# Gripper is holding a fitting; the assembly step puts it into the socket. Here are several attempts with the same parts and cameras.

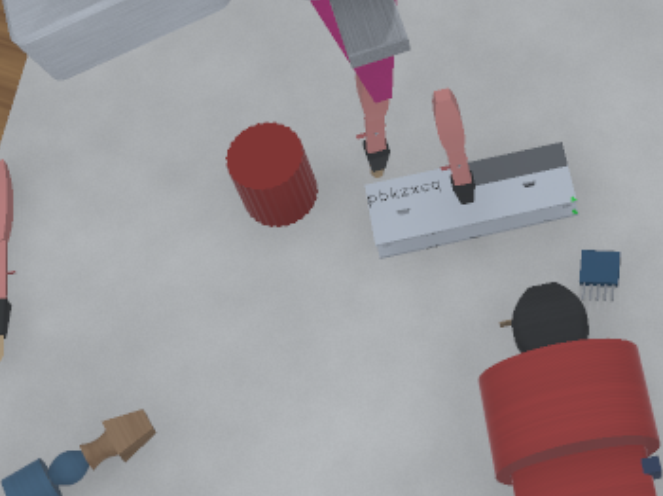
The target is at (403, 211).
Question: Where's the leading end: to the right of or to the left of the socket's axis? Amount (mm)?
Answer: 4.8 mm left
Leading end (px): (378, 176)
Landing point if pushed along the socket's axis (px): (390, 214)
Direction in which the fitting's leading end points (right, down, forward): [-0.07, 0.47, 0.88]

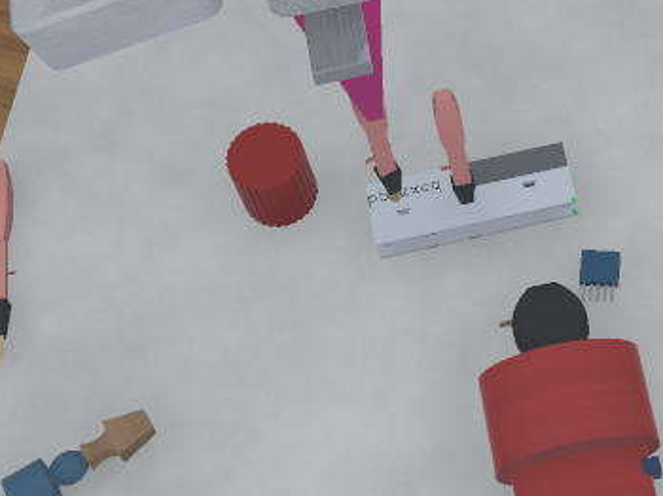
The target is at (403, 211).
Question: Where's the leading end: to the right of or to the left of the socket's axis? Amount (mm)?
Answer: 1.1 mm left
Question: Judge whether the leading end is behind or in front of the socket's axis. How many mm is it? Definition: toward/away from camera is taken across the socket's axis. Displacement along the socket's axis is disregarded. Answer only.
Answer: 2.3 mm behind
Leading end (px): (397, 200)
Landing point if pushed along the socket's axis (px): (399, 207)
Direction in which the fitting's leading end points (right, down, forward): [0.06, 0.53, 0.85]

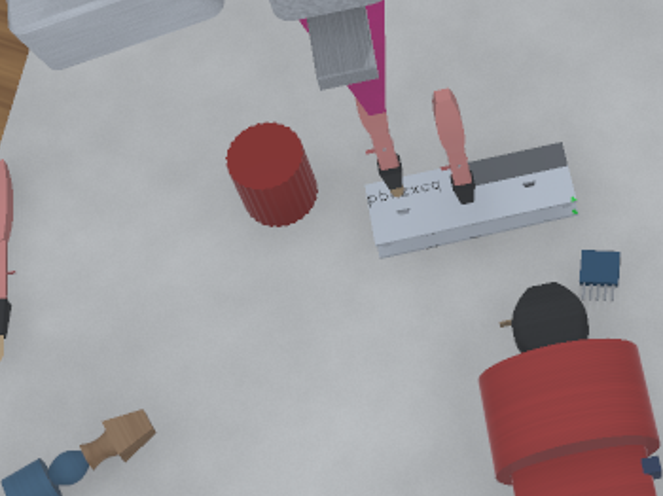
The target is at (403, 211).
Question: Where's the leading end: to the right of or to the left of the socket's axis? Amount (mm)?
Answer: 0.0 mm
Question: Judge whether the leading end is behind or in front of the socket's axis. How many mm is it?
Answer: 0.0 mm
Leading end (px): (398, 196)
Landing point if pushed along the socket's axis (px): (403, 211)
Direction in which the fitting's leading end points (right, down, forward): [0.05, 0.52, 0.85]

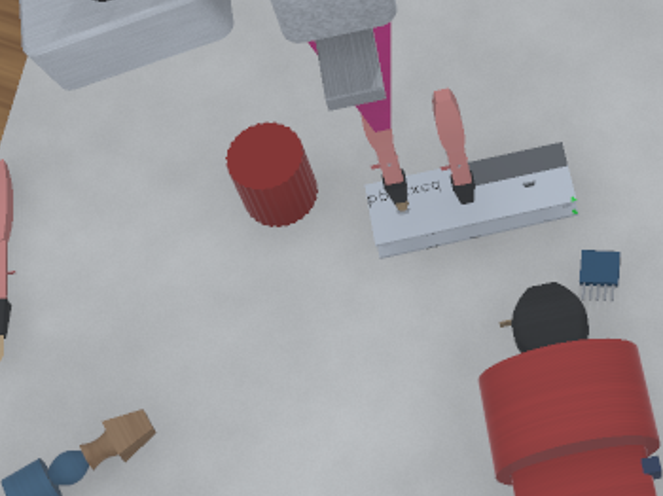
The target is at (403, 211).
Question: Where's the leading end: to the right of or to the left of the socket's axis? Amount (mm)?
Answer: 0.1 mm right
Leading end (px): (403, 210)
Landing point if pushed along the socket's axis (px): (403, 211)
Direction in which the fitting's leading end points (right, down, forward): [0.05, 0.52, 0.85]

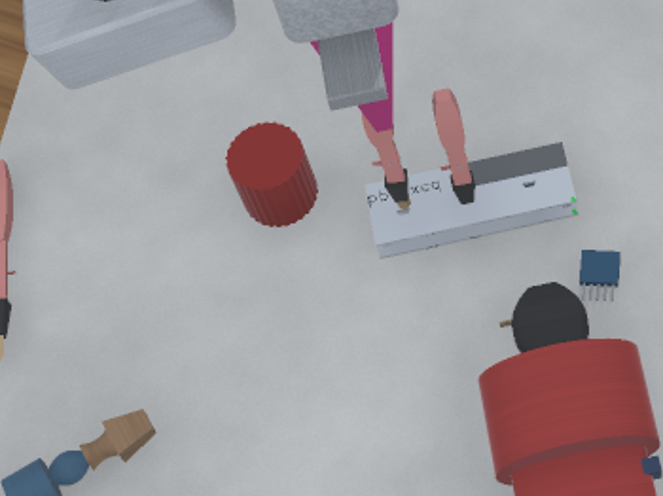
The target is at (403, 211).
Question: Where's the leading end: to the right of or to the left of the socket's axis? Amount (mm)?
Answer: 0.8 mm right
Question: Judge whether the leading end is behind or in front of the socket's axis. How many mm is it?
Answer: 0.9 mm behind
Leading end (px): (405, 208)
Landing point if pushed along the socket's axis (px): (405, 209)
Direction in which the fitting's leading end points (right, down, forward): [0.05, 0.52, 0.85]

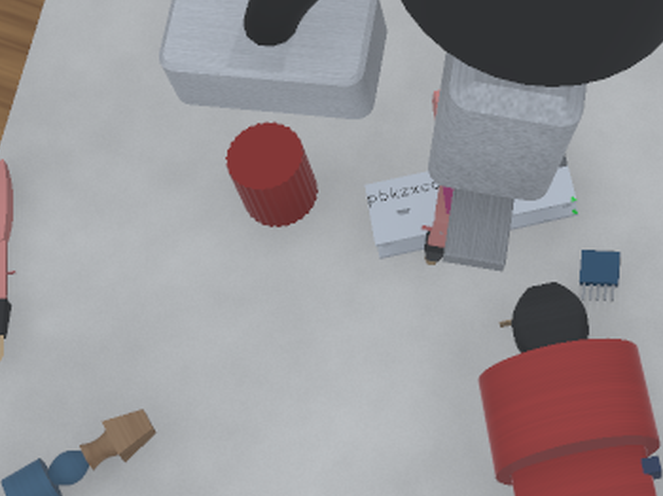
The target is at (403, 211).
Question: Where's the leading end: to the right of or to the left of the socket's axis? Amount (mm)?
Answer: 3.7 mm right
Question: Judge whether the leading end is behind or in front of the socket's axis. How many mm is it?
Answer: 26.6 mm in front
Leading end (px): (430, 264)
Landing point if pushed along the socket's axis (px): (432, 272)
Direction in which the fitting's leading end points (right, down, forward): [-0.18, 0.42, 0.89]

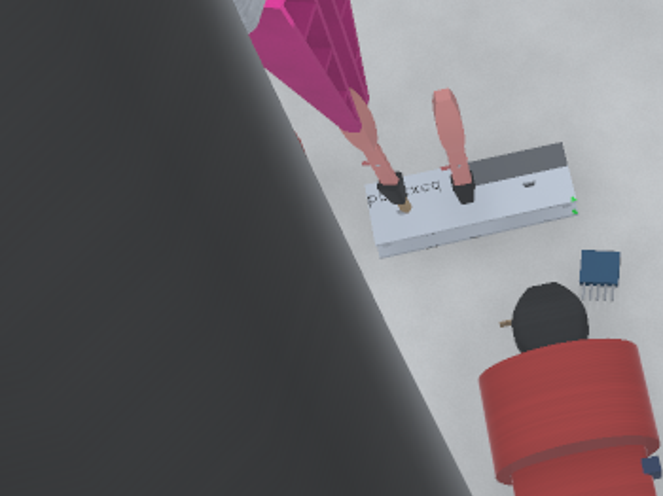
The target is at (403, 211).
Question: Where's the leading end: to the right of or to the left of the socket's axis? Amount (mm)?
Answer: 1.2 mm right
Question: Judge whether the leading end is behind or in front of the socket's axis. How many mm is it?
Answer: 1.4 mm in front
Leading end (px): (407, 211)
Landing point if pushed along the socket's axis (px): (407, 214)
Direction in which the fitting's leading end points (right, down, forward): [0.19, 0.53, 0.82]

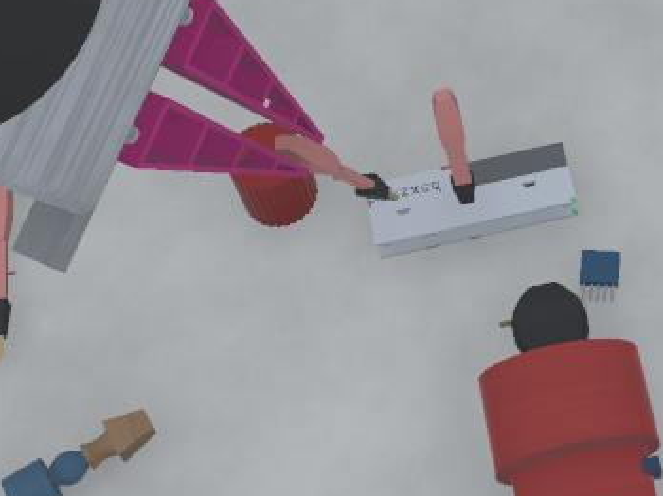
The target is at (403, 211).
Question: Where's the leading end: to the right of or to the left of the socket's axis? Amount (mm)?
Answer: 1.5 mm left
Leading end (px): (395, 199)
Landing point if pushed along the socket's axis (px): (399, 212)
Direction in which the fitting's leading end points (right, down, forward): [0.34, 0.28, 0.90]
